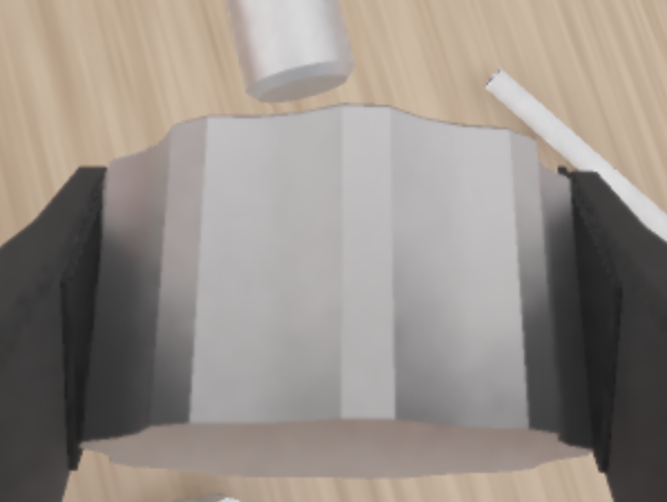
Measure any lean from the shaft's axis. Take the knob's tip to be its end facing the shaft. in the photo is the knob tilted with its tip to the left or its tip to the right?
right
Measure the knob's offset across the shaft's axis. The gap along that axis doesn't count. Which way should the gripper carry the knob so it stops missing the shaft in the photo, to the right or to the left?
It should carry it to the left.
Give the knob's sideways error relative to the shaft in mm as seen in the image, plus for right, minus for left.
+0.8 mm
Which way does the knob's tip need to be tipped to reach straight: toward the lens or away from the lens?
Toward the lens, by 11°.
